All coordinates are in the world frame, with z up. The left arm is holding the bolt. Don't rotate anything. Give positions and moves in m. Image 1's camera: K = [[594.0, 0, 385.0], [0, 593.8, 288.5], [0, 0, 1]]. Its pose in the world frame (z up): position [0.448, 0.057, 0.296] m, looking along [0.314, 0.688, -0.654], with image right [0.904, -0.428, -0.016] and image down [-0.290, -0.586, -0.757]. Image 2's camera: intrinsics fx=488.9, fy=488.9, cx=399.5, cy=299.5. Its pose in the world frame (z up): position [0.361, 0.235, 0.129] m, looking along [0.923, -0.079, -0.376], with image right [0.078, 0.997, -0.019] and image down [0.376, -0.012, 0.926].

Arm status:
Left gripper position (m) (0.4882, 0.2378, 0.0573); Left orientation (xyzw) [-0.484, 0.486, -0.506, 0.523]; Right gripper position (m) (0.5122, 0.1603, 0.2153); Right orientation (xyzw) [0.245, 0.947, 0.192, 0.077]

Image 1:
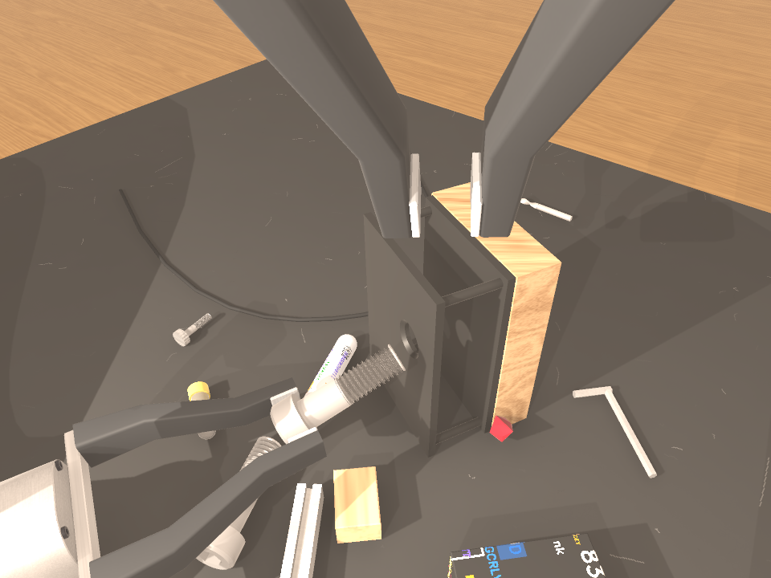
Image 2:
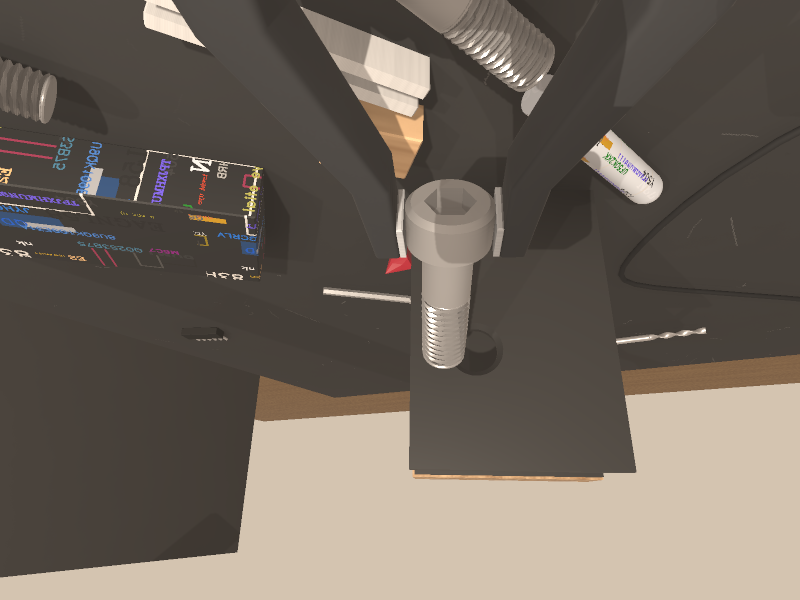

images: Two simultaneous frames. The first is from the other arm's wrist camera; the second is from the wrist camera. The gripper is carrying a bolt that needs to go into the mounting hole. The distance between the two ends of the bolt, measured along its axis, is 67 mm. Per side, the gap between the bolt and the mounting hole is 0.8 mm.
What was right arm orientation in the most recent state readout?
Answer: [0.245, 0.947, 0.192, 0.077]
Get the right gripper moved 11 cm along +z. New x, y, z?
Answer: (0.5122, 0.1603, 0.3253)
